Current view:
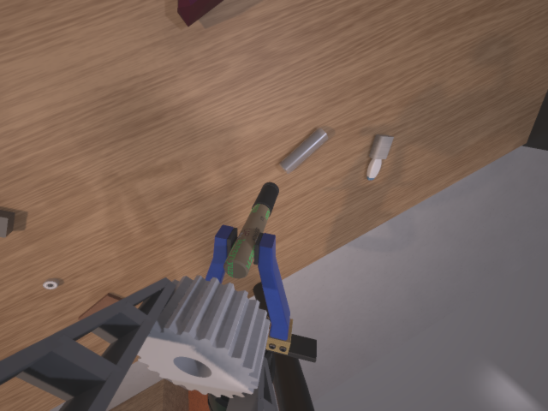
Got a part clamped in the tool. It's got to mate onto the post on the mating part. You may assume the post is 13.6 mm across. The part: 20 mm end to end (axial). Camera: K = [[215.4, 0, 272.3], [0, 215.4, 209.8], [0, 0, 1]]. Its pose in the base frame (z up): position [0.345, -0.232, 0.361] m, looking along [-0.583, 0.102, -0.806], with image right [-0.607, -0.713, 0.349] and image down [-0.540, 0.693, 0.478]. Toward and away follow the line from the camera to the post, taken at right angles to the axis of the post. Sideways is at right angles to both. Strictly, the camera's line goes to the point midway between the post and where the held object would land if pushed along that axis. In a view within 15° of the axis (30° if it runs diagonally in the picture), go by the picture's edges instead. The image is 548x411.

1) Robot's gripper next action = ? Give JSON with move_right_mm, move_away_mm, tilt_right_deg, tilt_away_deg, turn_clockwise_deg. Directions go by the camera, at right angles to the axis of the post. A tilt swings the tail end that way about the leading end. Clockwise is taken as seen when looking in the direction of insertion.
{"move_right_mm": 0.1, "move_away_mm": 0.0, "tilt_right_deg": 0, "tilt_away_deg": 0, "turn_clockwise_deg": 0}

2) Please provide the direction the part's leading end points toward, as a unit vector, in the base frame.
[-0.32, -0.41, -0.86]

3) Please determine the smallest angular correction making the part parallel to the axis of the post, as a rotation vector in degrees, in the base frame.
[0, 0, 0]

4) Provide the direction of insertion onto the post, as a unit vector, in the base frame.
[-0.32, -0.41, -0.86]
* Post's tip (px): (235, 270)
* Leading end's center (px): (215, 314)
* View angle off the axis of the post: 51.4°
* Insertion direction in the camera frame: [0.18, -0.52, 0.84]
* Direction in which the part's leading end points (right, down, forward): [0.18, -0.52, 0.83]
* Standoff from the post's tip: 24.5 mm
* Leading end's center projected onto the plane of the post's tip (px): (235, 270)
